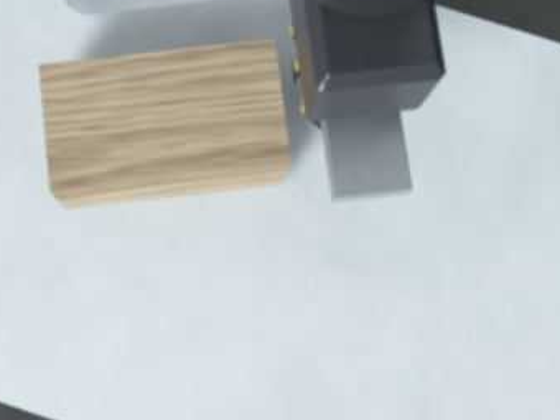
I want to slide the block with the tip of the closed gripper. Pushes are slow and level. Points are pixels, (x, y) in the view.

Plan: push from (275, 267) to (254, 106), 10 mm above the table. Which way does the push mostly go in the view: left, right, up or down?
up

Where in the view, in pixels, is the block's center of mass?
(166, 127)

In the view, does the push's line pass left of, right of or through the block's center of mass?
Right of it

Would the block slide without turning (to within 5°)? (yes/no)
no
